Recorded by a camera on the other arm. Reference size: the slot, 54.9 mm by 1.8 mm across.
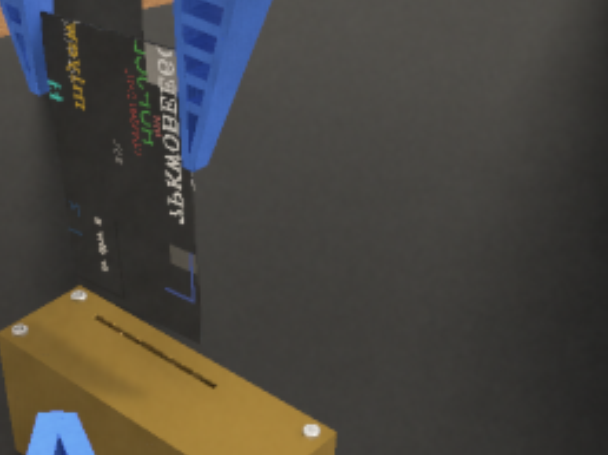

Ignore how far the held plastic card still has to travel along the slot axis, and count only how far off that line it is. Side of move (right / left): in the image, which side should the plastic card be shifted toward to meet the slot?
Right

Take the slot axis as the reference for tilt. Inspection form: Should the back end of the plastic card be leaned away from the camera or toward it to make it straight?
The back end should be leaned 3° toward the camera.

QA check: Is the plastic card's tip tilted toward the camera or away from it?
The tip is tilted 3° toward the camera.

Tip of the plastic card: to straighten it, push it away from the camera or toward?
Away

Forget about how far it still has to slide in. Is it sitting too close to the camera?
Yes

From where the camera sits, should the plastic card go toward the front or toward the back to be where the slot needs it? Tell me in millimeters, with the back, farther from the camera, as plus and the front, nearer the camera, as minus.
+7 mm

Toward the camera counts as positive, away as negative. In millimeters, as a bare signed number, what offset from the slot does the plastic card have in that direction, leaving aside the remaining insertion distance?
7

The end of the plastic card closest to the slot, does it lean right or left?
It leans right.

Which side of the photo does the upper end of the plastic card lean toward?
The left.

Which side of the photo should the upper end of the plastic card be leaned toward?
The right.
